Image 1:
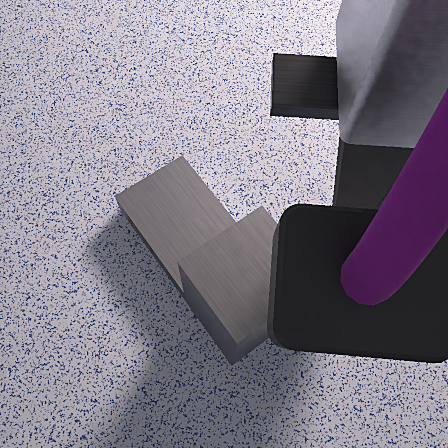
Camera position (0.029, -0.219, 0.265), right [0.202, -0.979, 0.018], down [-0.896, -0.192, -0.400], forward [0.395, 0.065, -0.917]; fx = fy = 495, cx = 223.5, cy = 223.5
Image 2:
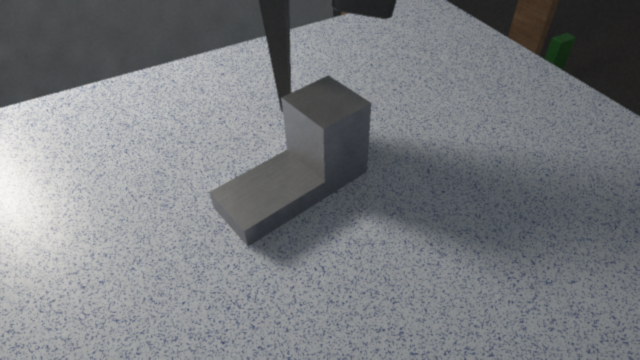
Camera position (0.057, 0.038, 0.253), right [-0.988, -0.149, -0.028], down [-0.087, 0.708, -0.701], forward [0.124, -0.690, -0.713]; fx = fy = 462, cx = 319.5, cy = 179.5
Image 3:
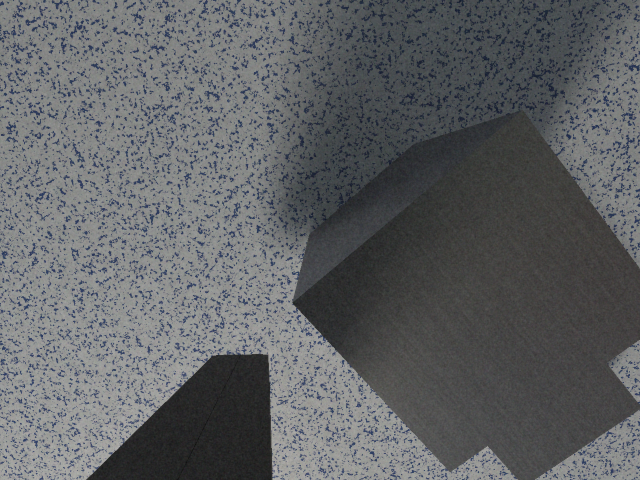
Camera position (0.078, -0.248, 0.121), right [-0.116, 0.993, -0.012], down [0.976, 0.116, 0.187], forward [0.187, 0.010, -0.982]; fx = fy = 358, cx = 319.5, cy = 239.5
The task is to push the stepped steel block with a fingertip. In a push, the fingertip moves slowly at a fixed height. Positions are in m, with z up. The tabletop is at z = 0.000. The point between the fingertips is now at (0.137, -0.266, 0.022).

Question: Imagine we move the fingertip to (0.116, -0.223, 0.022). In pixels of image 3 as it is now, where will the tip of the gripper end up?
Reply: (394, 314)

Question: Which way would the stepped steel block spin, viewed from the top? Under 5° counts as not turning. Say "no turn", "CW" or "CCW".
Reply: no turn

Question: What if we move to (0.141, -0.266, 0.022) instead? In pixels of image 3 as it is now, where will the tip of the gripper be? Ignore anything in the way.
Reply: (241, 376)

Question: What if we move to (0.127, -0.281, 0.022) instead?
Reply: (195, 327)

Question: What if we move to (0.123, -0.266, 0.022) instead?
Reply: (246, 321)

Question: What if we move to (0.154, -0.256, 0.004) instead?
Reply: (277, 383)
